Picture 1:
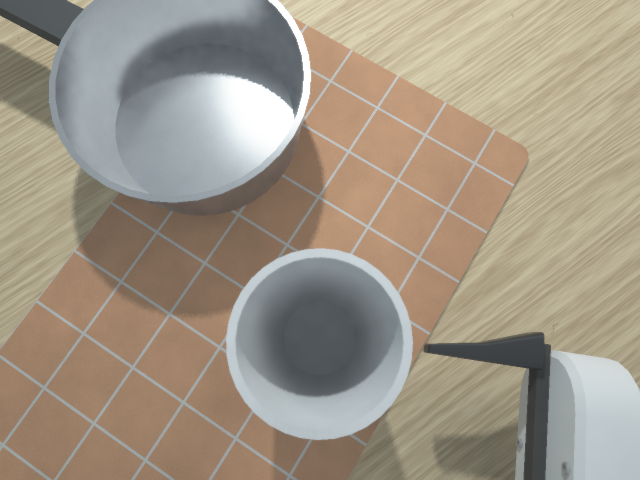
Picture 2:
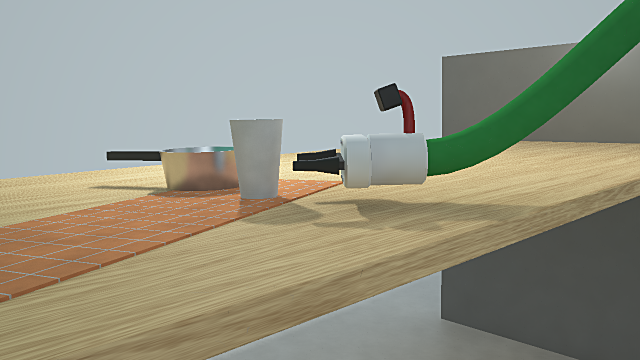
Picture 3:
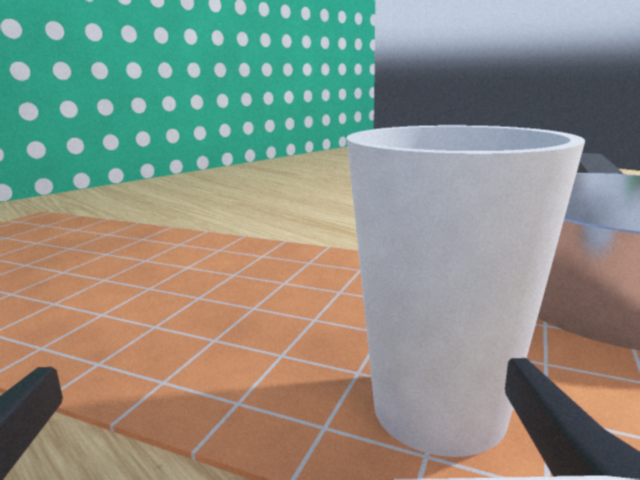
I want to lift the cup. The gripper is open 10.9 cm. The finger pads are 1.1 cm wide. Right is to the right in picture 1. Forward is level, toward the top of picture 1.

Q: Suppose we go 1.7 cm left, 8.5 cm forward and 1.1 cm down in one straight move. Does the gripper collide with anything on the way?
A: No.
